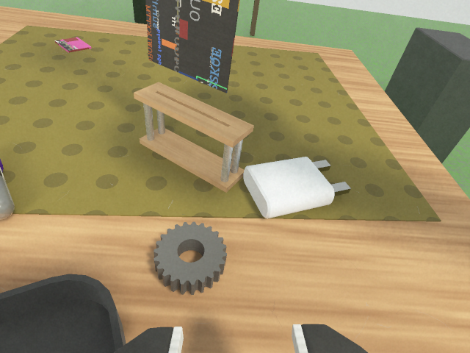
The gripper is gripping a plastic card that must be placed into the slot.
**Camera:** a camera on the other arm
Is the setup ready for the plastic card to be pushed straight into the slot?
No. Turn the plastic card 2° clockwise, as seen from its top. Shift the plastic card 3.0 mm right and 2.4 mm closer to the camera. Then push it straight in.
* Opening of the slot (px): (190, 107)
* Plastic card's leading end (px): (186, 75)
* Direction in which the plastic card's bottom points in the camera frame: [-0.15, 0.73, 0.67]
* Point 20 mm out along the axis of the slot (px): (191, 75)
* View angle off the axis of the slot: 60°
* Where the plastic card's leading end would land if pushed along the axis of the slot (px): (185, 105)
